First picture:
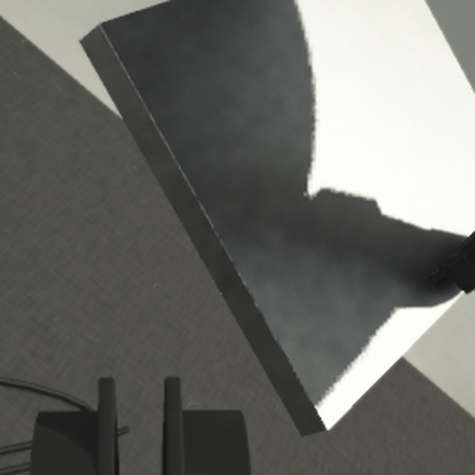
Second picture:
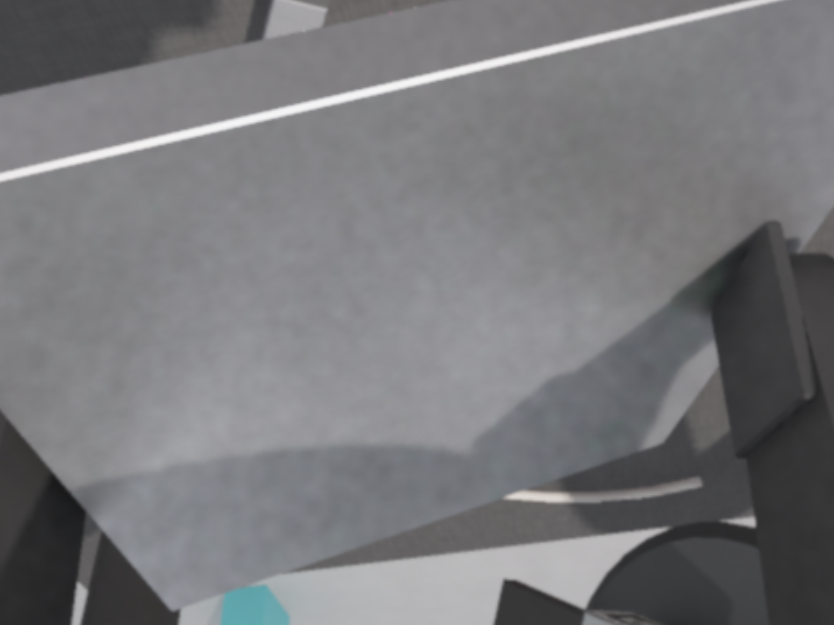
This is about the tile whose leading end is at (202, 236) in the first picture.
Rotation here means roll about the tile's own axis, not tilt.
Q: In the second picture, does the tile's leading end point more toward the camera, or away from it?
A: away

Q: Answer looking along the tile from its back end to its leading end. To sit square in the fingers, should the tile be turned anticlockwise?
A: no

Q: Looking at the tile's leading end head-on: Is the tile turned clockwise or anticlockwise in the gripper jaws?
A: clockwise

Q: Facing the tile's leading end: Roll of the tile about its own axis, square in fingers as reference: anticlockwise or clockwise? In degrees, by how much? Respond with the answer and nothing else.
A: 18° clockwise
